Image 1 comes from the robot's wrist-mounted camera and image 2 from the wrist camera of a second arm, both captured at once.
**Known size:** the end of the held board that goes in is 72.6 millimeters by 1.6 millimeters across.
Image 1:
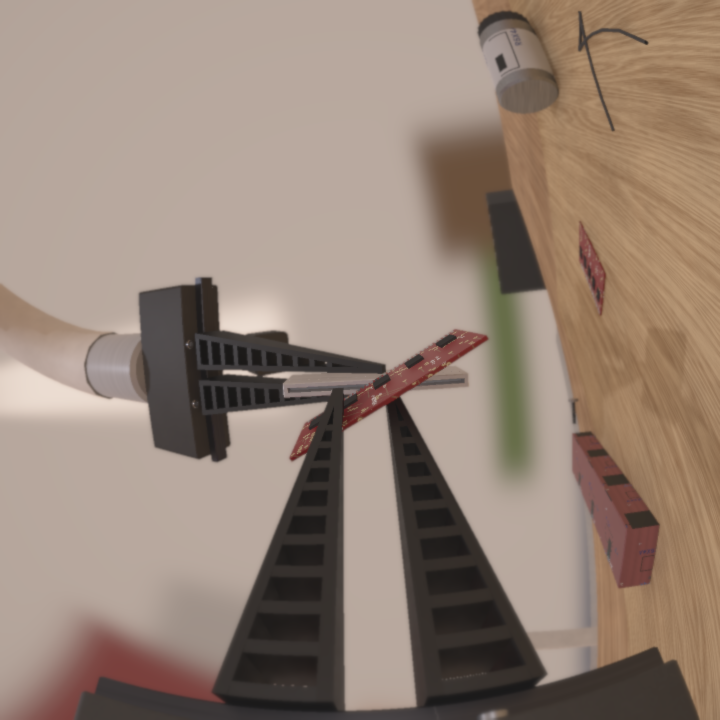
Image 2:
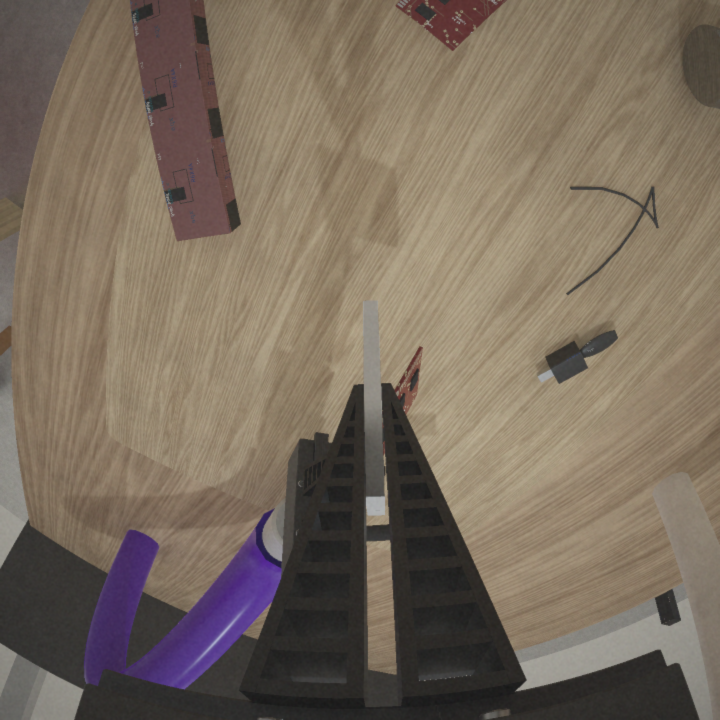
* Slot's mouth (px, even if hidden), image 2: (374, 417)
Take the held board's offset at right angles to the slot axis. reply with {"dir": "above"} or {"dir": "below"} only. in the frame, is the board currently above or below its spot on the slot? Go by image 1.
{"dir": "above"}
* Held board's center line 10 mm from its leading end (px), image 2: (382, 425)
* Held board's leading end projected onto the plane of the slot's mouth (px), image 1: (380, 378)
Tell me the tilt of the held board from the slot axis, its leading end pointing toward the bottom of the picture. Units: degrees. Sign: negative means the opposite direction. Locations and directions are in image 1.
0.0
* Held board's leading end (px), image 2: (382, 413)
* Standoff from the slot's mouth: 0 mm
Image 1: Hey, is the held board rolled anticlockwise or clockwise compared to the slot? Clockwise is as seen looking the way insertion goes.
Anticlockwise
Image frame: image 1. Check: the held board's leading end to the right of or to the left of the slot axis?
Right
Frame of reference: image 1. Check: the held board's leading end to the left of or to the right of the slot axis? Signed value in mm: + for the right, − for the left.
1
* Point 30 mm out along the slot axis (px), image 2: (375, 447)
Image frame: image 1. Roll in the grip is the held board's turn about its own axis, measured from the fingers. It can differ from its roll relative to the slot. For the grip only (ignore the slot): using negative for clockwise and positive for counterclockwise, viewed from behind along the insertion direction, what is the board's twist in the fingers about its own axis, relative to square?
29.2°
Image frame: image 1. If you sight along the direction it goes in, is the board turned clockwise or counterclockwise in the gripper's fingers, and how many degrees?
Counterclockwise, 29.2 degrees
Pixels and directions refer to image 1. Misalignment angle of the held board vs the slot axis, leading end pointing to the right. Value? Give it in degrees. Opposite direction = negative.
-0.5
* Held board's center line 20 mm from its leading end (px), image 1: (383, 387)
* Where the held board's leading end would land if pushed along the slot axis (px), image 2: (382, 413)
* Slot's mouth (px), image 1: (376, 386)
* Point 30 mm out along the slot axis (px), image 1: (380, 402)
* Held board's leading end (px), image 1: (380, 378)
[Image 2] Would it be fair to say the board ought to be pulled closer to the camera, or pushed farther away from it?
pulled
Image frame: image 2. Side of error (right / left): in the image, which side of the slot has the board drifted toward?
Right
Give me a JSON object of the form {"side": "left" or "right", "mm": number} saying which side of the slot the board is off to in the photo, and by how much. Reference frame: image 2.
{"side": "right", "mm": 3}
